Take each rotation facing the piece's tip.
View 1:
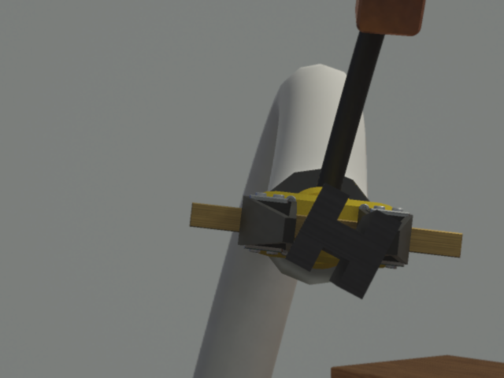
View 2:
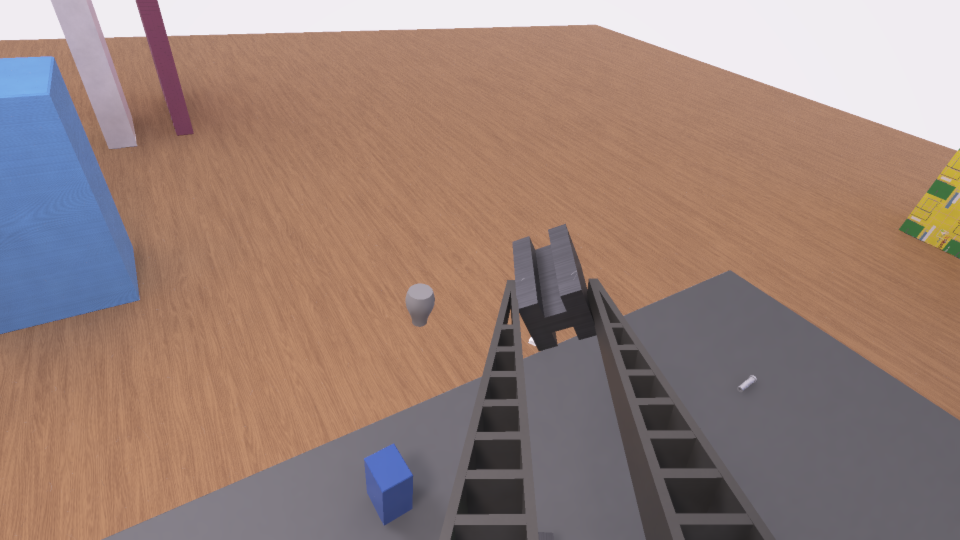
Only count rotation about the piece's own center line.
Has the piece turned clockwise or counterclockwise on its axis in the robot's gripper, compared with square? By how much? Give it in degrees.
clockwise, 21.2 degrees
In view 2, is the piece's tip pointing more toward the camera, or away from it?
away
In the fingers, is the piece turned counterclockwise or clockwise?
clockwise
